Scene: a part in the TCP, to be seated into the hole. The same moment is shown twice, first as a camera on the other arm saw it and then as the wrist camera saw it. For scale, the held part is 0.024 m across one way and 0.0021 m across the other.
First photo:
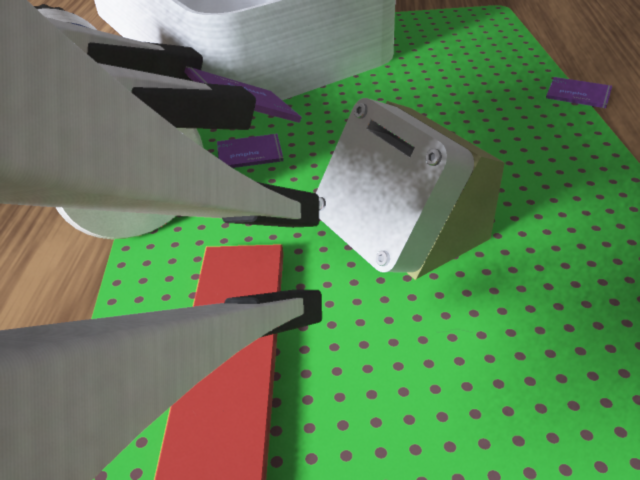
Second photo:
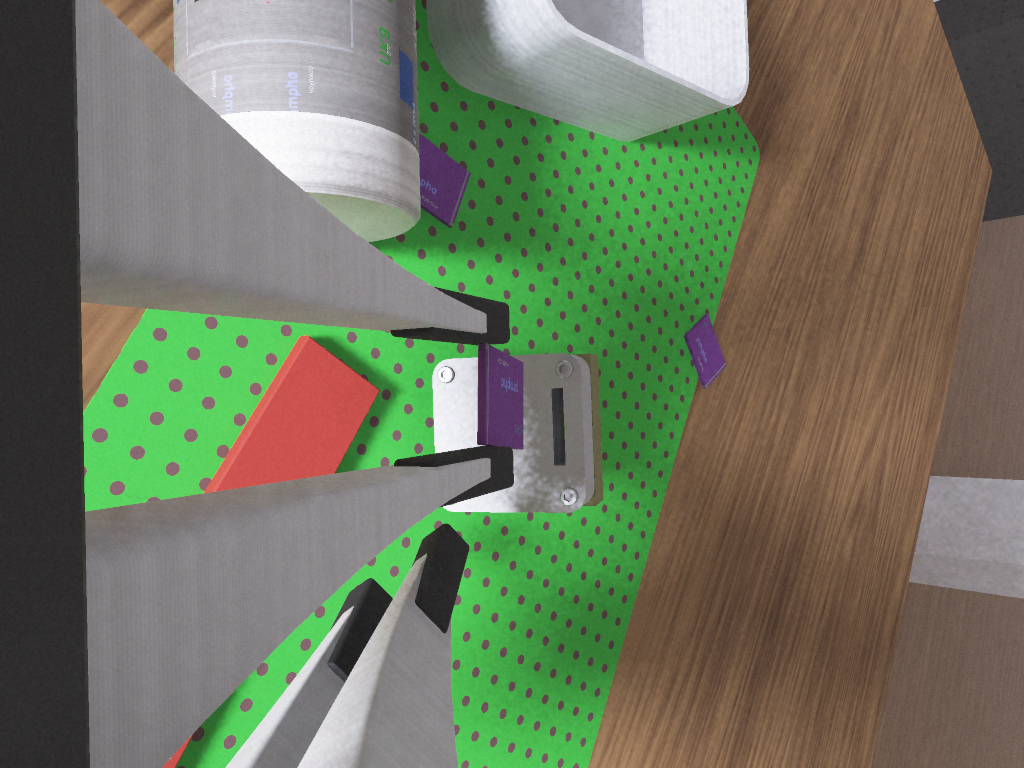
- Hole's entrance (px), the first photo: (389, 137)
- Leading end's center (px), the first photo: (285, 106)
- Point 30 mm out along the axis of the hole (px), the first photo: (332, 123)
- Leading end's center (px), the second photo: (519, 405)
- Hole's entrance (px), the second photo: (558, 426)
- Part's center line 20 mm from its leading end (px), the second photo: (497, 398)
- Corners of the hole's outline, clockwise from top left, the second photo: (551, 388), (562, 387), (565, 465), (554, 465)
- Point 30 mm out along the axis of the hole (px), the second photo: (535, 431)
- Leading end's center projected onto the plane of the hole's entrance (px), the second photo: (556, 402)
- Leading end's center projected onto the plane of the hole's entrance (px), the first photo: (376, 129)
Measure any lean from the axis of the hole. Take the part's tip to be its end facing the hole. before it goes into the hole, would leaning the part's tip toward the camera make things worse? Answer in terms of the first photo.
yes
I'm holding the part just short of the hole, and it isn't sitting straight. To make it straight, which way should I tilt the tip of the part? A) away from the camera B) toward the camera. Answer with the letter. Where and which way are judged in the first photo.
A
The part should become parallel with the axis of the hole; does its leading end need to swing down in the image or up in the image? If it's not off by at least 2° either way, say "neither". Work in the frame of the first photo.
neither
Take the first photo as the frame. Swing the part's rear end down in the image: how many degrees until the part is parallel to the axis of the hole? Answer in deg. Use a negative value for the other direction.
1
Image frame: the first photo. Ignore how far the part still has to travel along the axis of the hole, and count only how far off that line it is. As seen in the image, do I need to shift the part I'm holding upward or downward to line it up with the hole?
downward
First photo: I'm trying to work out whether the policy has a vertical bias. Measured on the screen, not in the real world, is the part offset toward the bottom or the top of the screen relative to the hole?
Top
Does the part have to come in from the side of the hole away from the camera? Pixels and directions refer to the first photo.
Yes
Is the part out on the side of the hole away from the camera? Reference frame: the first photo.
Yes
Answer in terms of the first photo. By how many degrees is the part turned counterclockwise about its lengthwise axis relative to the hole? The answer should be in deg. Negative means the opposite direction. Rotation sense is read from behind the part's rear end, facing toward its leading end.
-1
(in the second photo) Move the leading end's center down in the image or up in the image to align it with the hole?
Down
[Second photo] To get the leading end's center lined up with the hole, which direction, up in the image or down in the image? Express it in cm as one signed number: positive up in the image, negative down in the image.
-0.80
